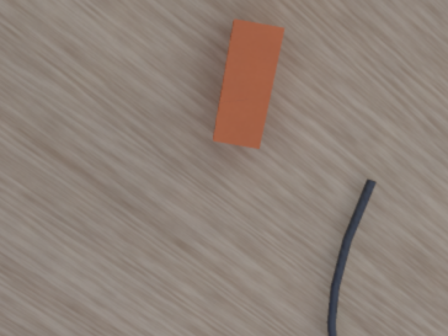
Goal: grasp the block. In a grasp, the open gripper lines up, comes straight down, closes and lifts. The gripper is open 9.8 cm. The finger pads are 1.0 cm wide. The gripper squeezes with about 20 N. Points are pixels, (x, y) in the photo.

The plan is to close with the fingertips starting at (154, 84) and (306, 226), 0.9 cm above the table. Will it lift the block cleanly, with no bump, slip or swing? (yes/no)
no
